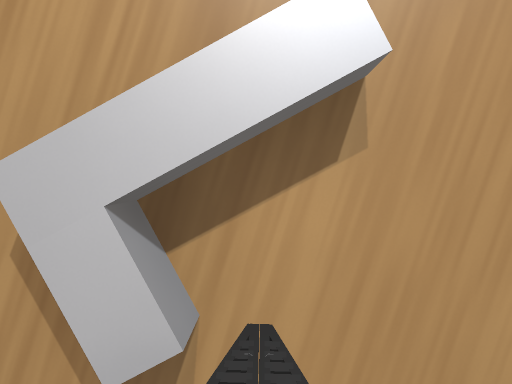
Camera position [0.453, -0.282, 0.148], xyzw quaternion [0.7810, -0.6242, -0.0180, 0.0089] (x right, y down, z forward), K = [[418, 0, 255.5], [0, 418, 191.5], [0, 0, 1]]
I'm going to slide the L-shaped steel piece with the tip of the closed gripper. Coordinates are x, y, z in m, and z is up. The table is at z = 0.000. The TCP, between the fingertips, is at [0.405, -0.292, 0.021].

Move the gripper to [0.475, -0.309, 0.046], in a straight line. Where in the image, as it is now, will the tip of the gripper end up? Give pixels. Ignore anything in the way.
[392, 111]

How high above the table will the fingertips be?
0.046 m

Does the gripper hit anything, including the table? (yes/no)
no
